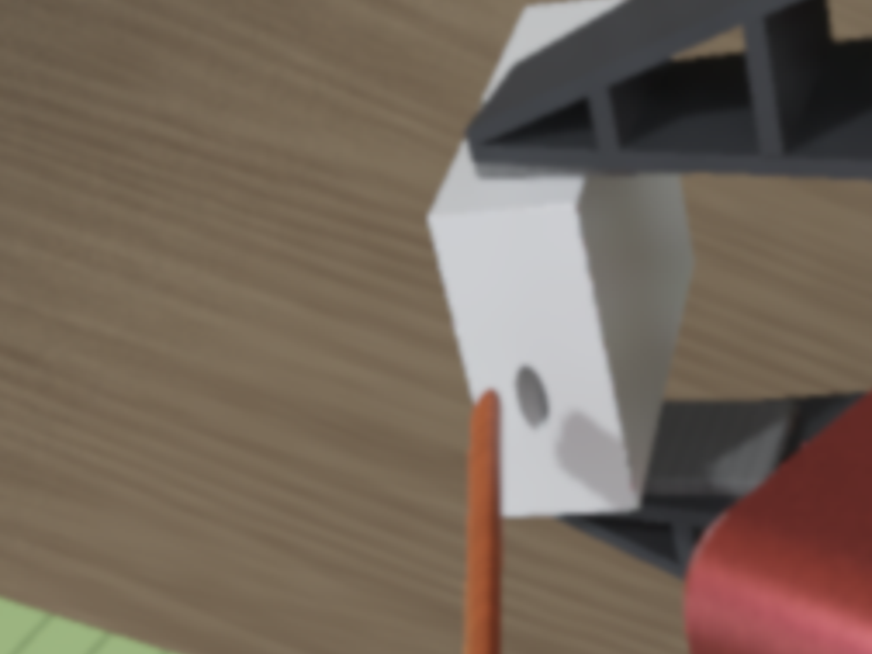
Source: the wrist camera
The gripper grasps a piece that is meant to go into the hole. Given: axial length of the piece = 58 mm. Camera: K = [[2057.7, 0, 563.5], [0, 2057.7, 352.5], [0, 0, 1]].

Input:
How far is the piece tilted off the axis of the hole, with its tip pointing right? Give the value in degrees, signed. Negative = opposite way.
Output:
-11
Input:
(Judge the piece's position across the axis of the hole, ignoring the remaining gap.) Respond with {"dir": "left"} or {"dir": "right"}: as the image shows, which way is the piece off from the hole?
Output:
{"dir": "left"}
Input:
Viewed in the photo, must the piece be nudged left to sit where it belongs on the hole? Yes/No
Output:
No
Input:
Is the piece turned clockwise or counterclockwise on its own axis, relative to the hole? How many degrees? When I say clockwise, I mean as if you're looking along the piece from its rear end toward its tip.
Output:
19° clockwise
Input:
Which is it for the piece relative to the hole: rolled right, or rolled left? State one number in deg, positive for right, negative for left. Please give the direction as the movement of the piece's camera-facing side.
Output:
19
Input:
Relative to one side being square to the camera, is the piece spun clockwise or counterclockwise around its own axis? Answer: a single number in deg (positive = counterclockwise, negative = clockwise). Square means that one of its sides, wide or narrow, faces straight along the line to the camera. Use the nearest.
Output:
-6
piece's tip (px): (486, 420)
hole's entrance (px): (532, 398)
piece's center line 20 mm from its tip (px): (484, 558)
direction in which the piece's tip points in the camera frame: [-0.02, -0.58, 0.82]
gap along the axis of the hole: 6.1 mm
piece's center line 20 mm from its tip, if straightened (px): (441, 548)
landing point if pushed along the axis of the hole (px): (499, 385)
